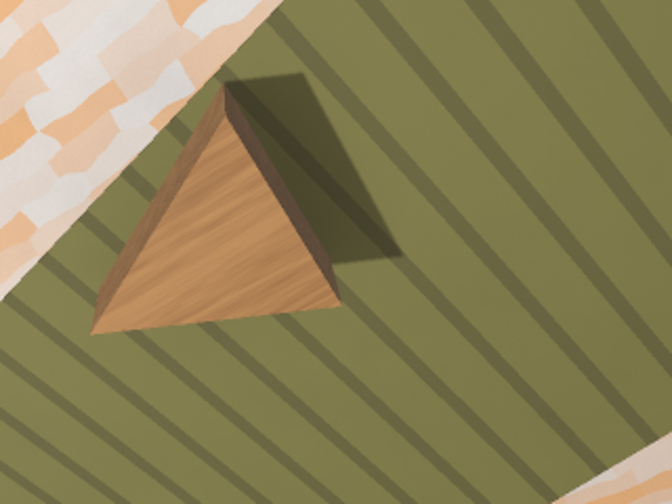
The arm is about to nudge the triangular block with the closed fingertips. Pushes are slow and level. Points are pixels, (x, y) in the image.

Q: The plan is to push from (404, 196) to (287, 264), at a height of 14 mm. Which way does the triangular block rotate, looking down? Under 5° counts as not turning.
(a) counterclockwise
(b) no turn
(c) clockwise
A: c
